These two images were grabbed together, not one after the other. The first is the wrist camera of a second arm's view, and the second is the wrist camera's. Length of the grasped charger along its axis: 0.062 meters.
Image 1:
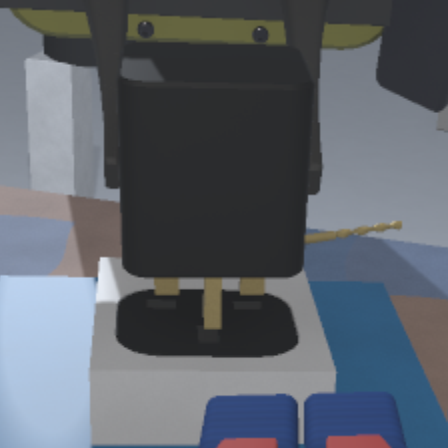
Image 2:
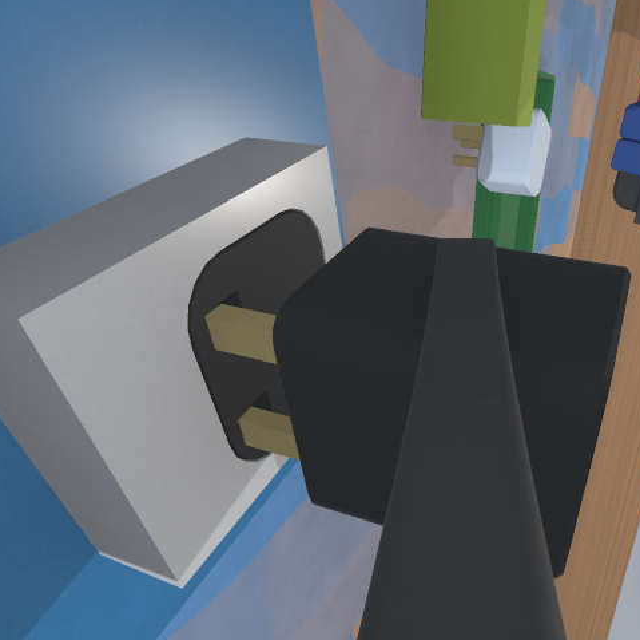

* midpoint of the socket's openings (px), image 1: [206, 320]
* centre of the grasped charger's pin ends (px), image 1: [210, 309]
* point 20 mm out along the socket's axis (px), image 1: [209, 244]
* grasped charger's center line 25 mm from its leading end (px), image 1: [212, 215]
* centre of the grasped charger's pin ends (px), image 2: [263, 349]
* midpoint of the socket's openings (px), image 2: [279, 338]
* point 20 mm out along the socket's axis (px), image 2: [370, 359]
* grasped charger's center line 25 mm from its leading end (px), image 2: [385, 377]
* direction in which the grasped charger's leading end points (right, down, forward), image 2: [-0.94, -0.21, 0.26]
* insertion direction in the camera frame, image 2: [-0.93, -0.22, 0.30]
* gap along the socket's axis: 1 mm
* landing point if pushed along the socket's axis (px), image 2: [260, 348]
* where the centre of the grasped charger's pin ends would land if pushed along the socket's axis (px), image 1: [210, 311]
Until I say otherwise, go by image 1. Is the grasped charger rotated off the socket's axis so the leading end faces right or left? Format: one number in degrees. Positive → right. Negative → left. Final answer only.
1
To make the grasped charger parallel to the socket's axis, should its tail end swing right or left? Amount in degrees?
1° right
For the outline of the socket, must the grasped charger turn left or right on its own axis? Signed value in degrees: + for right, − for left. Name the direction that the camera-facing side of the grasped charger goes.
1
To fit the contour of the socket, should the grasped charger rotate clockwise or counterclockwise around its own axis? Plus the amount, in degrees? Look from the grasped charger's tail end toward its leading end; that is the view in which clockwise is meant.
1° counterclockwise
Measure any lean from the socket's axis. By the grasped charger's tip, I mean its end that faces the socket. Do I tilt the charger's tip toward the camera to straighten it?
Yes.
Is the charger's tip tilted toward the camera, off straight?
No.
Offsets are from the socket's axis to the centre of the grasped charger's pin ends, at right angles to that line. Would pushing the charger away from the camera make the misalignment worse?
Yes
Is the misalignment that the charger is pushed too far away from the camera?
Yes
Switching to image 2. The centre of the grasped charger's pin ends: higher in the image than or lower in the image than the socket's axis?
lower
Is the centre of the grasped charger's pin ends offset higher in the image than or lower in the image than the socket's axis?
lower
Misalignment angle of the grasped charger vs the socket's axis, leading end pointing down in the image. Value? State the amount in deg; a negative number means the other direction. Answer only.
0
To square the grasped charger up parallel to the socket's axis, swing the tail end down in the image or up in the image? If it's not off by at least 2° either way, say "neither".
neither
